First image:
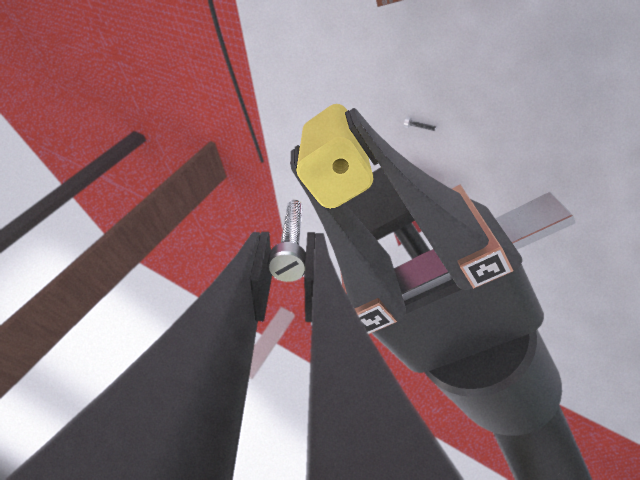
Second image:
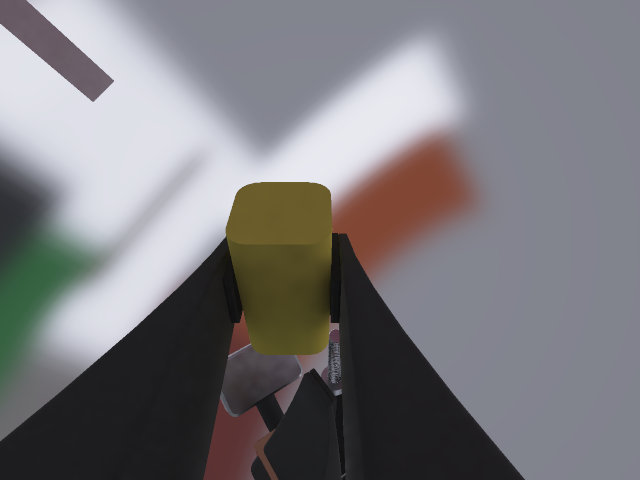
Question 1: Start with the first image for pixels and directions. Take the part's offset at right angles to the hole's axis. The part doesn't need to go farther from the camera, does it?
No, it doesn't.

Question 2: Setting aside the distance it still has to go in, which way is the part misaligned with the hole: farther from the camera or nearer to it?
Farther

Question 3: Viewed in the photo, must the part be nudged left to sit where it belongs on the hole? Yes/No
No

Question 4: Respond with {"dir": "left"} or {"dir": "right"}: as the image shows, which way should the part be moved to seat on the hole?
{"dir": "right"}

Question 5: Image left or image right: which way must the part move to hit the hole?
Image right
